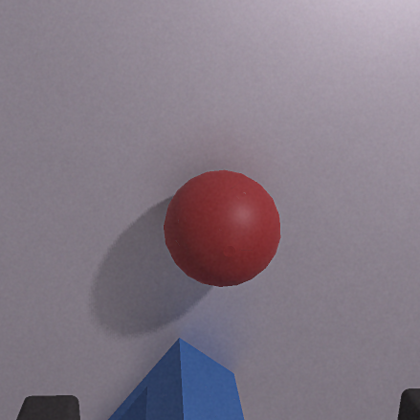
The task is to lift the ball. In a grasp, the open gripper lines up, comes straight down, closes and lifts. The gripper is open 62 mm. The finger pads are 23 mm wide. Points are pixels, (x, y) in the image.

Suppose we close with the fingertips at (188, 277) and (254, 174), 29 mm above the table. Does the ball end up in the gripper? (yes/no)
yes
